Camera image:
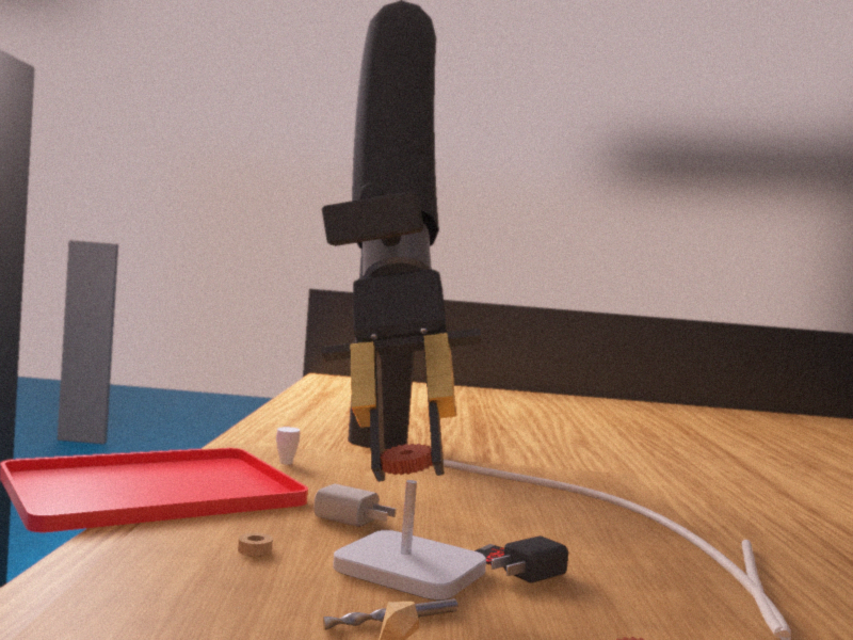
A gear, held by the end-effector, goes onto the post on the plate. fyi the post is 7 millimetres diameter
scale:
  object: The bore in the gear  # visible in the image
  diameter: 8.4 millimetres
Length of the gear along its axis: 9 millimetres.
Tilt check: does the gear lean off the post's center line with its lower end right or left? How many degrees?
right, 12 degrees
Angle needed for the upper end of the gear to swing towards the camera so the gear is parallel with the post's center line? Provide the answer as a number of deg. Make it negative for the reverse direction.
-6
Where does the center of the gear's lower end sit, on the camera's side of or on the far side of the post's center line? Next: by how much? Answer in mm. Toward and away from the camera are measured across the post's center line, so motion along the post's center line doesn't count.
Unclear from this view: somewhere between 9 mm to the camera's side and 3 mm to the far side. I'd look again from closer, or from another side.
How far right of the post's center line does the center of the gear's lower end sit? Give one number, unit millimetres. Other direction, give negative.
-3
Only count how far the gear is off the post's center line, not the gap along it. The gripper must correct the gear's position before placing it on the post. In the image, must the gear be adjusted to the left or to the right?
To the right
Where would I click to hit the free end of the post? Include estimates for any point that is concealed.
x=411, y=481
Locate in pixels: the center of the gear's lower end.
x=408, y=465
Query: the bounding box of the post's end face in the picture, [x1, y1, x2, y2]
[406, 480, 417, 482]
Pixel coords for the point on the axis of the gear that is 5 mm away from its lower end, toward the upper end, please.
x=407, y=457
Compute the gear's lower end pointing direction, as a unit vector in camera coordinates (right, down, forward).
[0.13, 0.98, 0.16]
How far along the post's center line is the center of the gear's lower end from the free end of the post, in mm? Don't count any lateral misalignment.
10 mm
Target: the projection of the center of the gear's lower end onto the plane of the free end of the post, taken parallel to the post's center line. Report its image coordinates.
x=406, y=481
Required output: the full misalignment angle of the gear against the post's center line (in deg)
13 degrees
